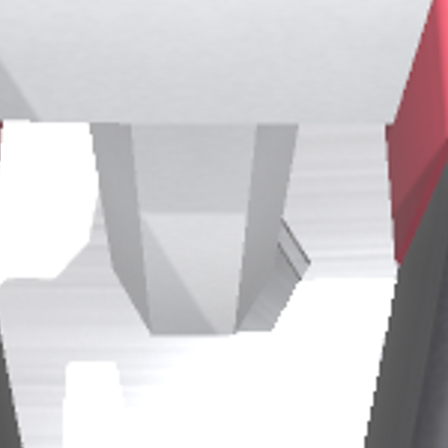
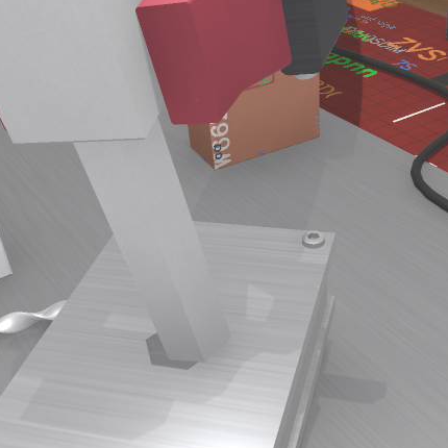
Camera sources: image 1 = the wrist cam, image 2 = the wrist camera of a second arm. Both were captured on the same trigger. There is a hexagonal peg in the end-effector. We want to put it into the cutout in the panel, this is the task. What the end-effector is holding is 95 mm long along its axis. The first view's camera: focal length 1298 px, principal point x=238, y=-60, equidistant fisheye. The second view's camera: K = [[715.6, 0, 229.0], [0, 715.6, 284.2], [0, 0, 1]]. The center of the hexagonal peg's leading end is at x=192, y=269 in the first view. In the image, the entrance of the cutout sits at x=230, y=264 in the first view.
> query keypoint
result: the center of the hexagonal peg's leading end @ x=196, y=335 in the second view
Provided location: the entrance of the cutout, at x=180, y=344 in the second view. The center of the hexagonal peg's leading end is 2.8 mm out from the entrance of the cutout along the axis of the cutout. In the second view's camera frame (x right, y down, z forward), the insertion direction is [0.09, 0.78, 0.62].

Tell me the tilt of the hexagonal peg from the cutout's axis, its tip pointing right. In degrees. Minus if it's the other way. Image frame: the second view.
8.5
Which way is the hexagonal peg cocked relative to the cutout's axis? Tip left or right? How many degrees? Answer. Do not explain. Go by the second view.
Right, 8.5°
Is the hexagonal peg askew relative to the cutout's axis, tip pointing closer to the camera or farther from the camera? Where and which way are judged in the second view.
Farther
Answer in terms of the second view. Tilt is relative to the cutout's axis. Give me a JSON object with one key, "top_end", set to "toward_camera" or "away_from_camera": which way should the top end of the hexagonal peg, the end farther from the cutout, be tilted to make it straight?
{"top_end": "away_from_camera"}
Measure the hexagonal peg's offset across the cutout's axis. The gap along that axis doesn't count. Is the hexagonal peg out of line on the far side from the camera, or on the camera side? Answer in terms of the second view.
On the camera side, 0.8 mm.
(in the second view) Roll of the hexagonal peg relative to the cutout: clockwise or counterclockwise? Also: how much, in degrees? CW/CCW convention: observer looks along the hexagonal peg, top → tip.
0.0°
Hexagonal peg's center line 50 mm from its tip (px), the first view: x=194, y=67
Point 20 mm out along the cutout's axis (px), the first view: x=217, y=227
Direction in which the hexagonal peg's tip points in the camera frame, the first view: [-0.03, 0.55, 0.83]
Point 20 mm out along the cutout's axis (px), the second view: x=169, y=281
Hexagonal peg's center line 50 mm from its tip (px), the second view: x=133, y=172
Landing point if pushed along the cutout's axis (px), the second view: x=197, y=343
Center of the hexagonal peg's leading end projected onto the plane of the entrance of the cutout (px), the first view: x=195, y=274
